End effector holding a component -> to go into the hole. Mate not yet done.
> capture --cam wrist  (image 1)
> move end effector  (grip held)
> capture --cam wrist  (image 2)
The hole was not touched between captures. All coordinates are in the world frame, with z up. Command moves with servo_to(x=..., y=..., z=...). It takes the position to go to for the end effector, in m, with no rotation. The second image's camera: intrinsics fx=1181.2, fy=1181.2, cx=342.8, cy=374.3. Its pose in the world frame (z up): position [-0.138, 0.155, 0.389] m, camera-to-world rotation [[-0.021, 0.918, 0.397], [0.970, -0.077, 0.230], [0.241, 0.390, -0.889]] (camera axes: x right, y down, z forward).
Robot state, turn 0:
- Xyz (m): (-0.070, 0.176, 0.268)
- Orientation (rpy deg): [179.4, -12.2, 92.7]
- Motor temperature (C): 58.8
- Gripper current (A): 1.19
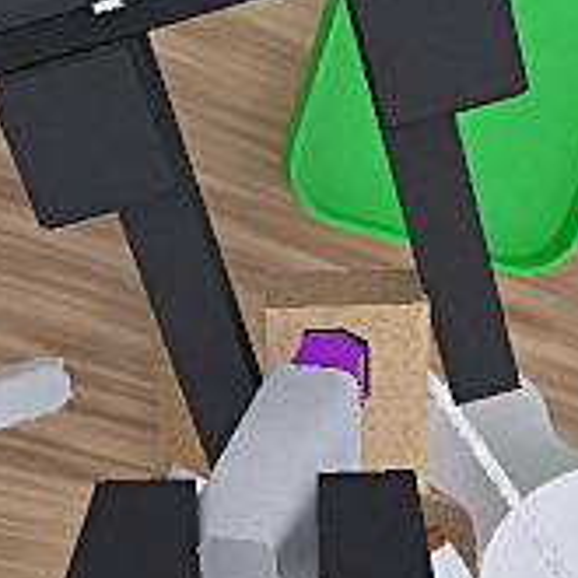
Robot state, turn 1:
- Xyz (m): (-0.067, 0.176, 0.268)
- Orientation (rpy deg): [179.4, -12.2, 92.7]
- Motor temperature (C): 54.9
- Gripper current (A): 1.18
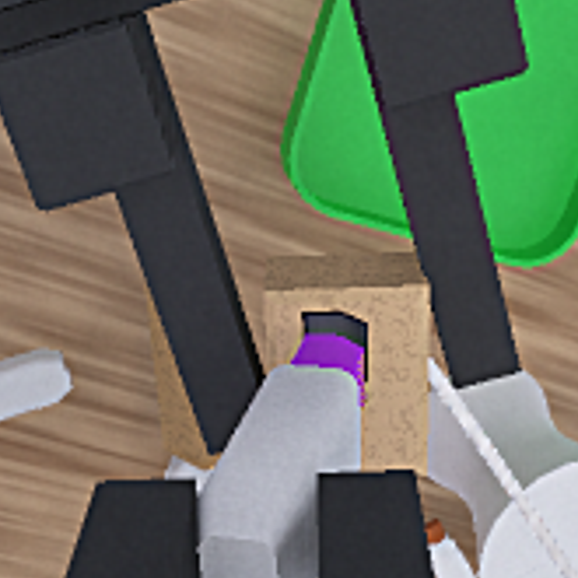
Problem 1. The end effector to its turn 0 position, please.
servo_to(x=-0.070, y=0.176, z=0.268)
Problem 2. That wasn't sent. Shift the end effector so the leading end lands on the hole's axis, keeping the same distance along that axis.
servo_to(x=-0.067, y=0.176, z=0.268)
